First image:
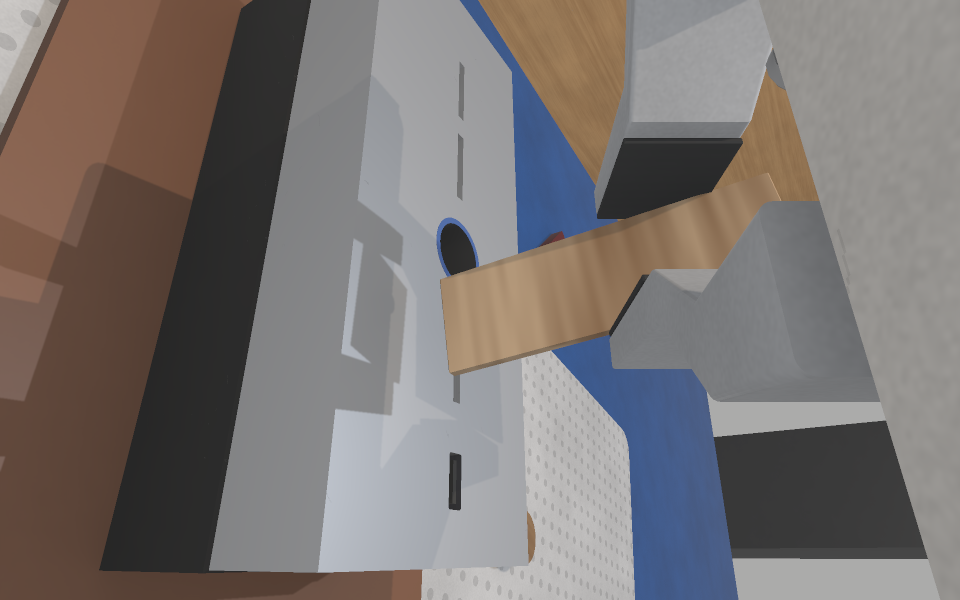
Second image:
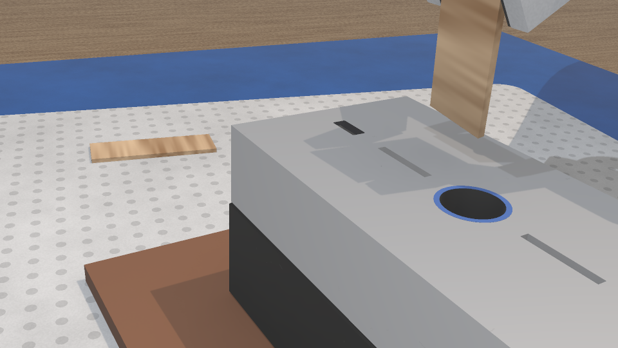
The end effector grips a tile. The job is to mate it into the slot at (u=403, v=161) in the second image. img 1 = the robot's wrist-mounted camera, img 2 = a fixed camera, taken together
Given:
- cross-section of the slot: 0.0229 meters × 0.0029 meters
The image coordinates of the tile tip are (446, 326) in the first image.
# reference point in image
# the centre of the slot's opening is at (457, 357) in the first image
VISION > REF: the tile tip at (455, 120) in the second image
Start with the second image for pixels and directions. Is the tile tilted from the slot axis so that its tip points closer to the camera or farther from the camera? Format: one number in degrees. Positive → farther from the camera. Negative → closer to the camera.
11.7
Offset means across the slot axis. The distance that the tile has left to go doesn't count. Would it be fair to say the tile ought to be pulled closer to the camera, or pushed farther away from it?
pulled
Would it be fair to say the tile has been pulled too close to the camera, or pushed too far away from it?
pushed
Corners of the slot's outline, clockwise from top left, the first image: (454, 314), (460, 317), (459, 403), (453, 401)
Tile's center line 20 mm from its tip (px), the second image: (463, 62)
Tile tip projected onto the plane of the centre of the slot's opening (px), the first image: (409, 335)
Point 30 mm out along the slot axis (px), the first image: (567, 335)
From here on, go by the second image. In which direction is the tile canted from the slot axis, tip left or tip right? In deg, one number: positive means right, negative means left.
1.3
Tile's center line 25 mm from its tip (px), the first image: (556, 293)
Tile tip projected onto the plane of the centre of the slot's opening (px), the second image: (451, 150)
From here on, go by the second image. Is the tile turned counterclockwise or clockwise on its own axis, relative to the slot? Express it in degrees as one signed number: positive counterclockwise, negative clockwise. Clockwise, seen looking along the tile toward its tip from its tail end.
0.0
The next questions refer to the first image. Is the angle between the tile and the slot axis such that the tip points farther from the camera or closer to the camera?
Closer
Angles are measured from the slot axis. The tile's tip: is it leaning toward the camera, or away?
toward
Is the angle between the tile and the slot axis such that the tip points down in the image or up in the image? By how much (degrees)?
3.3° down
